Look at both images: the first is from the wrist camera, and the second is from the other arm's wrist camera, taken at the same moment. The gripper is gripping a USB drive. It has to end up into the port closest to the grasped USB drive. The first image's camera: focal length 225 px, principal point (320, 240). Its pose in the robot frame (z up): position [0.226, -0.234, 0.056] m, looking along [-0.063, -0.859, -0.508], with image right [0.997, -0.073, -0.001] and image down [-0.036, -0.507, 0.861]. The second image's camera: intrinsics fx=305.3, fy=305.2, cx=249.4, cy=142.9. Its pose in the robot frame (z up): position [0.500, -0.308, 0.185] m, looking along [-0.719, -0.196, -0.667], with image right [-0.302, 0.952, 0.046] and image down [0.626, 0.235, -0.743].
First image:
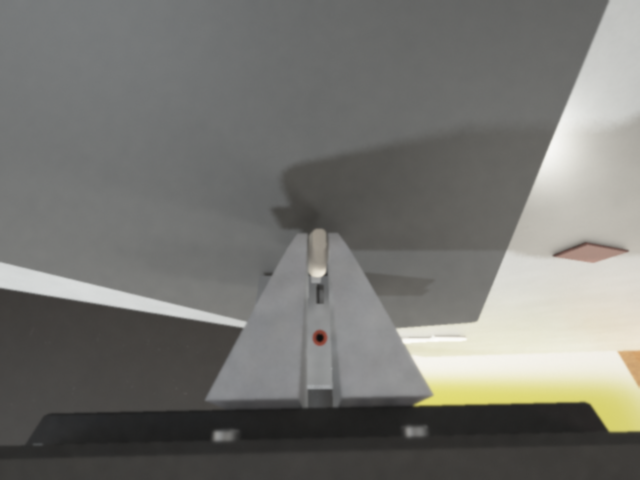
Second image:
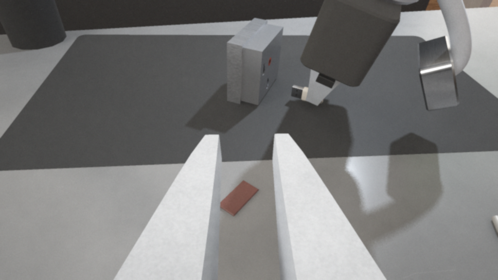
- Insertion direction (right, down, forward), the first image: [0.00, 0.51, 0.86]
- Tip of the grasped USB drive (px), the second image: (292, 90)
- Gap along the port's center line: 27.4 mm
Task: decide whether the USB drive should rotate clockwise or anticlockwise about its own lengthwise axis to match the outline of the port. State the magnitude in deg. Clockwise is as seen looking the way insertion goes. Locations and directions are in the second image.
Clockwise, 1°
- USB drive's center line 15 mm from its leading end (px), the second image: (305, 94)
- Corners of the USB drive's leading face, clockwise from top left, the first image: (311, 261), (319, 261), (320, 283), (311, 283)
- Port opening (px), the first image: (319, 293)
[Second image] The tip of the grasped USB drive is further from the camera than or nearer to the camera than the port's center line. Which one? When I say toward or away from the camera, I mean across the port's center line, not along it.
Further
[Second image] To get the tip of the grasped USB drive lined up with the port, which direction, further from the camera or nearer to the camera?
Nearer
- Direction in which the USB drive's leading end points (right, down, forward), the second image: [-0.91, -0.31, 0.29]
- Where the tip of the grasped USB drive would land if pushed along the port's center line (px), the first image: (316, 288)
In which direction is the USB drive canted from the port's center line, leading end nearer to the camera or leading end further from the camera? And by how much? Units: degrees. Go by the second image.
Further, 3°
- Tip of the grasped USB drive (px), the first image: (315, 271)
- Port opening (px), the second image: (267, 83)
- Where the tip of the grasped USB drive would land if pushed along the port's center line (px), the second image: (268, 84)
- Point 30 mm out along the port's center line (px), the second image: (294, 89)
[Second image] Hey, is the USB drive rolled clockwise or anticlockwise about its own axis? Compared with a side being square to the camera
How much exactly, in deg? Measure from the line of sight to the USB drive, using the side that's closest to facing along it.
Can't tell exactly from this view: somewhere between 2° clockwise and 39° anticlockwise. A closer look or another angle would help.
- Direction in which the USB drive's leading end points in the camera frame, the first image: [-0.06, 0.50, 0.87]
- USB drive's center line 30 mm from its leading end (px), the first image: (318, 244)
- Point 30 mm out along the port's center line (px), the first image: (319, 275)
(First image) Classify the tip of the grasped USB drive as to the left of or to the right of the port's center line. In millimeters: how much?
Left, 1.9 mm
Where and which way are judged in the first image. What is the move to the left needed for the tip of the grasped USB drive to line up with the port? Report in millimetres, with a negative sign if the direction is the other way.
-1.9
